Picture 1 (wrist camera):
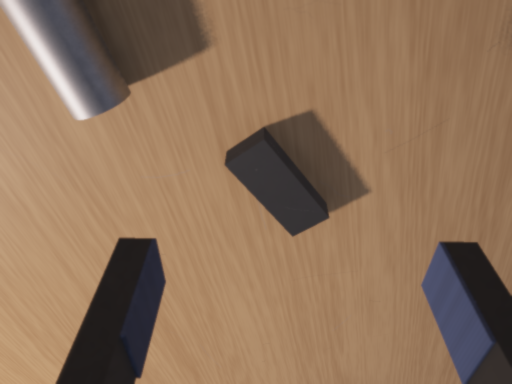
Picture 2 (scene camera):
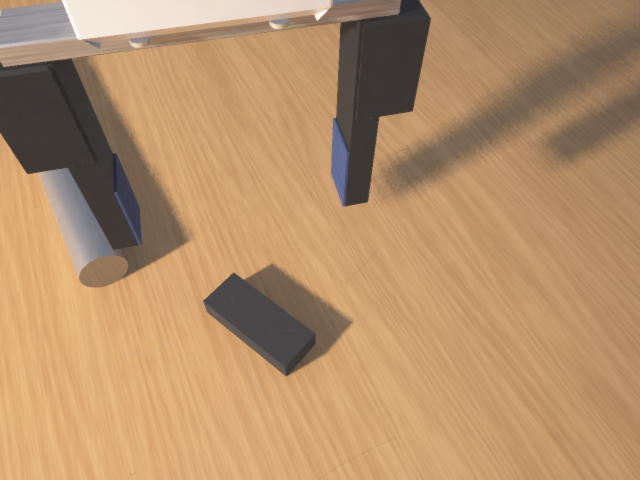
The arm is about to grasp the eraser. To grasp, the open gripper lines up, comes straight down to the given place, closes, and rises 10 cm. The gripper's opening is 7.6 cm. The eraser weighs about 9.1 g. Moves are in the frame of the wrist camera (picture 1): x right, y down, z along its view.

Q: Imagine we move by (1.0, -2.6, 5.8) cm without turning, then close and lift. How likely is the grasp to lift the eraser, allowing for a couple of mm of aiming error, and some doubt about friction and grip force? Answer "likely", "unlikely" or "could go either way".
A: likely
